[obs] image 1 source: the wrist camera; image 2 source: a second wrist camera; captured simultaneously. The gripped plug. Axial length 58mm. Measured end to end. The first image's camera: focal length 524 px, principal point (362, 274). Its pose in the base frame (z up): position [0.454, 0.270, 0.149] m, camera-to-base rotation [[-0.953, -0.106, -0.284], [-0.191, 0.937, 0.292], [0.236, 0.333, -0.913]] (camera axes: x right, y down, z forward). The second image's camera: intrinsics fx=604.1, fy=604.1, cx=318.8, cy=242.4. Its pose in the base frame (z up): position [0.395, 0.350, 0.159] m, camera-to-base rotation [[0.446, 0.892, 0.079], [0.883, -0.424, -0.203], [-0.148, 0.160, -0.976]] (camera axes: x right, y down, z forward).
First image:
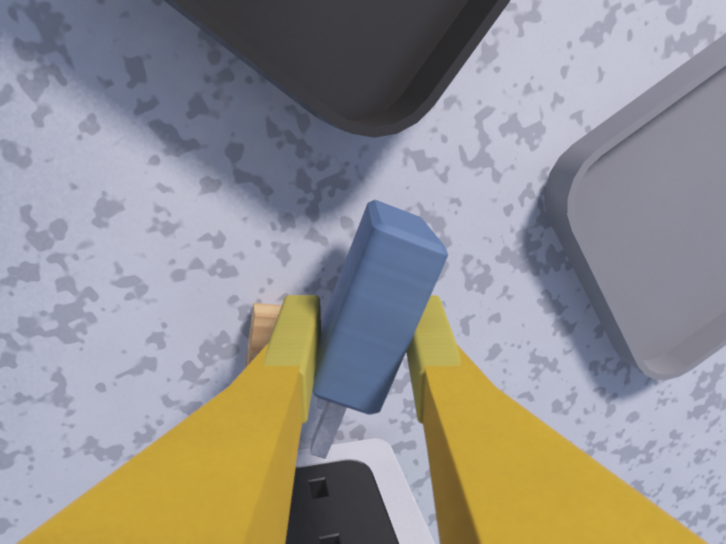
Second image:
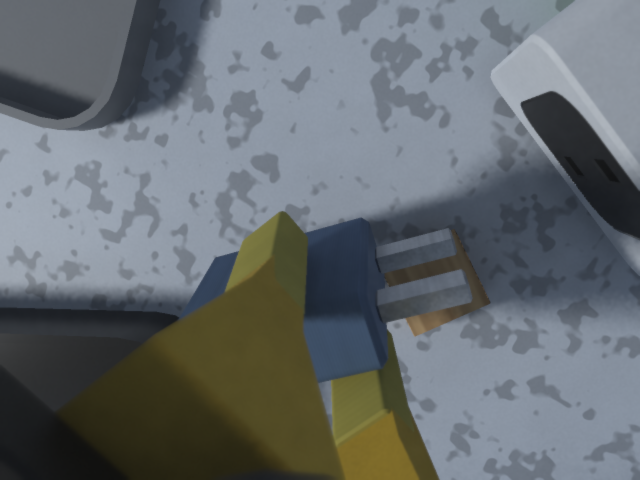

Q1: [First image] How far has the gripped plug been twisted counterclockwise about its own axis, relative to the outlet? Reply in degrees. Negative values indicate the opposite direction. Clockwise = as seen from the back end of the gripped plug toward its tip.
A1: -14
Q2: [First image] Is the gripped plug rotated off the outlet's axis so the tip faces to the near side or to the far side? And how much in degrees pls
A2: Near side, 3°
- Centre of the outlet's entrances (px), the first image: (324, 515)
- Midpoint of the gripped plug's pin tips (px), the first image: (320, 425)
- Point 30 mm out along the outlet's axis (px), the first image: (321, 425)
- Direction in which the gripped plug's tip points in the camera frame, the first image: [-0.36, 0.90, 0.23]
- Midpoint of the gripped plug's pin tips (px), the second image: (460, 260)
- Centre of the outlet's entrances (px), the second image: (588, 169)
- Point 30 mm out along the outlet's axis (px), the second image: (460, 259)
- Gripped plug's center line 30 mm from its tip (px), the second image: (321, 296)
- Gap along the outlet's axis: 30.1 mm
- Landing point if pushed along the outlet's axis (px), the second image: (589, 170)
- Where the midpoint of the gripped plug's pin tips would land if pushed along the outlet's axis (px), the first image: (323, 515)
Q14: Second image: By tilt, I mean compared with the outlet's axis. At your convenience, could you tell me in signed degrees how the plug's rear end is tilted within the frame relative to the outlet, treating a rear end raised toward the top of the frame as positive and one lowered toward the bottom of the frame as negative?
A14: +21°
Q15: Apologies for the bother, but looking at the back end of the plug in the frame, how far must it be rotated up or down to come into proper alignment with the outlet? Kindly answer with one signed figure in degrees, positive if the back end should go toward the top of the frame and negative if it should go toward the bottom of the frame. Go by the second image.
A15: -21°
